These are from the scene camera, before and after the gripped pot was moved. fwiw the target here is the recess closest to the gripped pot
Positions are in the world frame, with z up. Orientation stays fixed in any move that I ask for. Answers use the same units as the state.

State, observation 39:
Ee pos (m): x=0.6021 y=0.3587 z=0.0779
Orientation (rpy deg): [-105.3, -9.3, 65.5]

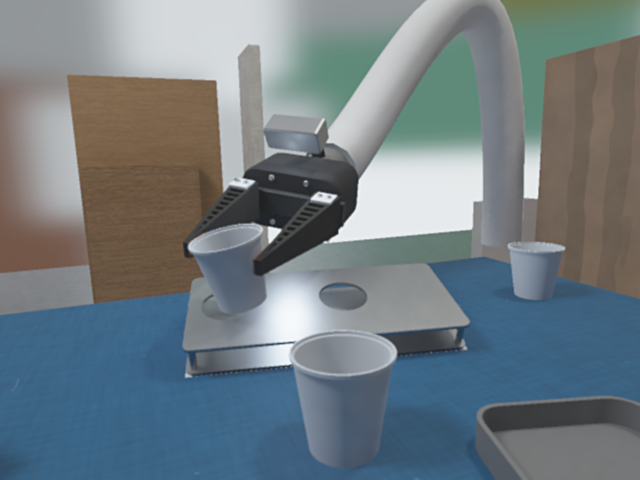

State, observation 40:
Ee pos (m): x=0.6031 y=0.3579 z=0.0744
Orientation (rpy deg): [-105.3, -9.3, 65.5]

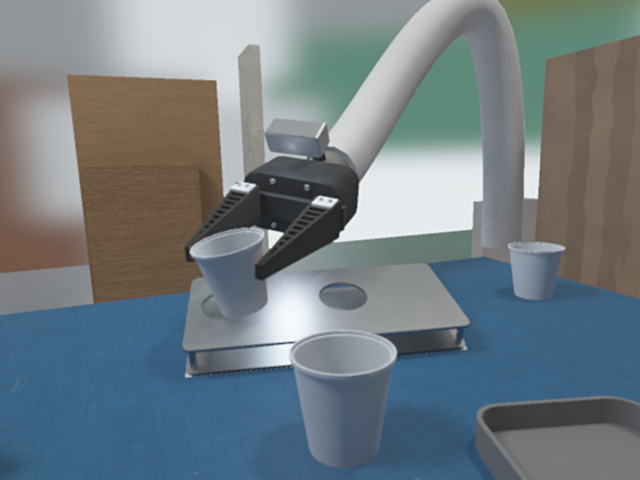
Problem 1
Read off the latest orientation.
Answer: [-105.3, -9.3, 65.5]
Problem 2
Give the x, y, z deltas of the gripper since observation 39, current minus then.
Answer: x=0.0010 y=-0.0008 z=-0.0035
